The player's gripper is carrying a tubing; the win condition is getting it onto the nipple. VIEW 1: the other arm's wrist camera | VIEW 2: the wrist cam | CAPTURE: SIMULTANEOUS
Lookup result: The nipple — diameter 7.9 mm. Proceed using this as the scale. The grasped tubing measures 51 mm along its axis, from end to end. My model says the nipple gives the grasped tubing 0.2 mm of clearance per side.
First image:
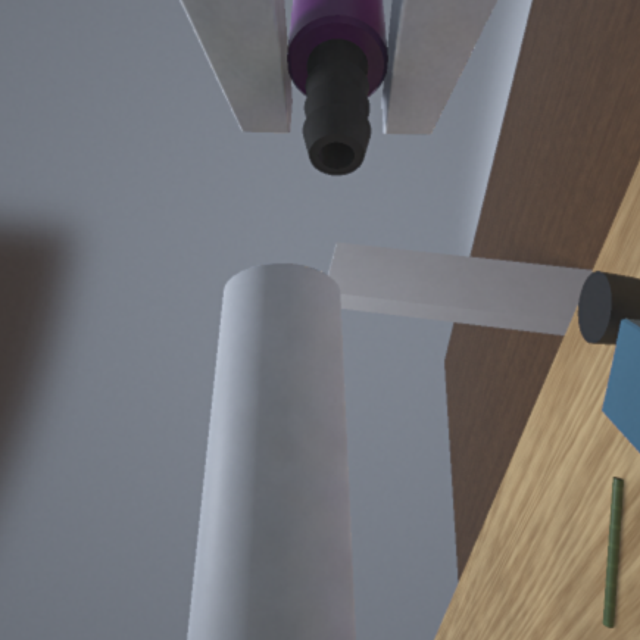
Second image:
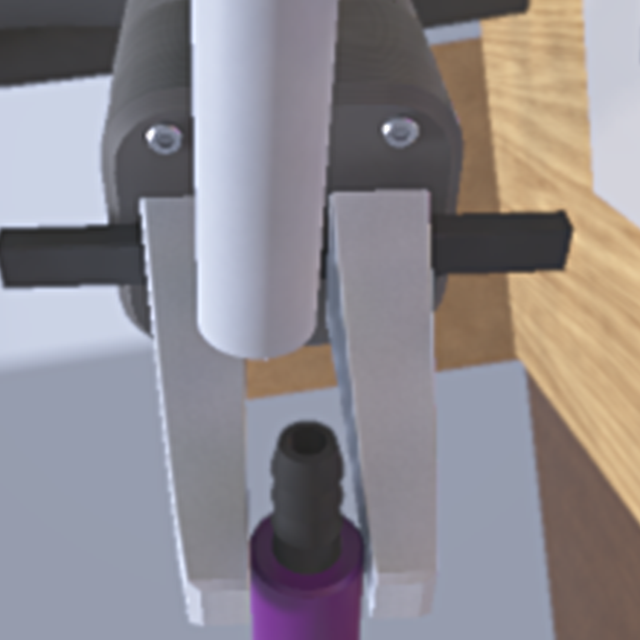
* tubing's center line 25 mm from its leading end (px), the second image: [263, 67]
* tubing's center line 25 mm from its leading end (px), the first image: [273, 628]
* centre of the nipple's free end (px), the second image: [307, 441]
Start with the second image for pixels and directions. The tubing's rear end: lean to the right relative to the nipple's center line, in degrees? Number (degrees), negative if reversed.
2
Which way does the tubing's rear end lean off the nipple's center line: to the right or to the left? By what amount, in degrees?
right, 2°
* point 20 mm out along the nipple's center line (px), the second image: [309, 283]
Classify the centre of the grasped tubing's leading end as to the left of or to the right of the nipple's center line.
left
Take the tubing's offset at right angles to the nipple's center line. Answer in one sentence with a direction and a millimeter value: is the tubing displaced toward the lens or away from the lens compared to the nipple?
It is displaced 1.5 mm toward the lens.
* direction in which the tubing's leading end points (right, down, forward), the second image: [-0.03, 0.82, 0.57]
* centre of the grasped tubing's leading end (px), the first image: [283, 292]
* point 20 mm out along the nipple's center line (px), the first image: [335, 318]
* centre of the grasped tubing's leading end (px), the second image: [256, 322]
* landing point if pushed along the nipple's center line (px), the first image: [293, 163]
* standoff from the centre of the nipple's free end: 0.0167 m
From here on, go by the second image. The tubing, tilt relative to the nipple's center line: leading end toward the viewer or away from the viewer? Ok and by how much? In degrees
away, 1°
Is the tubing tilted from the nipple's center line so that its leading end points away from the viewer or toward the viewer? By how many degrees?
away, 1°
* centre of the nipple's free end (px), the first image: [336, 155]
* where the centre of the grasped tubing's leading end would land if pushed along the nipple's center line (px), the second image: [260, 452]
